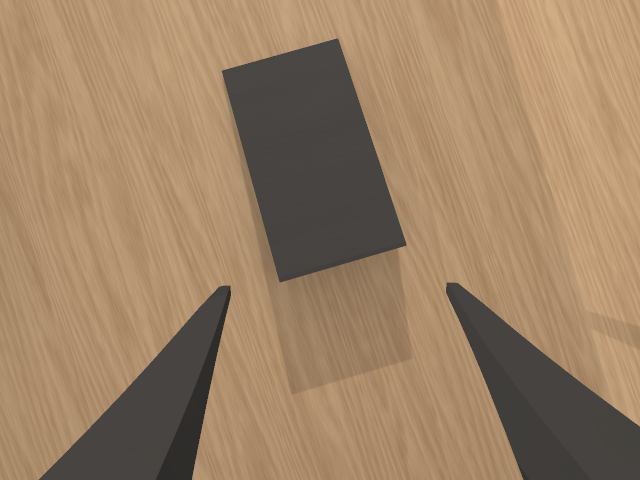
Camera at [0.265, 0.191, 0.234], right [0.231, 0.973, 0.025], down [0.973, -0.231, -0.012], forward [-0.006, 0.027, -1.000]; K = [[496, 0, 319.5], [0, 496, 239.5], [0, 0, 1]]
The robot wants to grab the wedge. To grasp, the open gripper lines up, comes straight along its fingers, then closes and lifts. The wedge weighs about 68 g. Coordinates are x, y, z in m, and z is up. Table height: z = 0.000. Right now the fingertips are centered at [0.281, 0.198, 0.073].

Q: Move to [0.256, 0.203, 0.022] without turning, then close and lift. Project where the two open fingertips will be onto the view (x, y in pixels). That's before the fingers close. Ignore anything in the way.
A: [247, 220] and [410, 218]

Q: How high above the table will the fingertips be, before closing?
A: 0.022 m

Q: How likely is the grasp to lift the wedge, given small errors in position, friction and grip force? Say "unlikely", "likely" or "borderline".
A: unlikely

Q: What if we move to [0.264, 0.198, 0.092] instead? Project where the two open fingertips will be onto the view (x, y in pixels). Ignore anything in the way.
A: [206, 237] and [450, 234]

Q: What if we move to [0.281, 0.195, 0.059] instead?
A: [228, 288] and [427, 285]
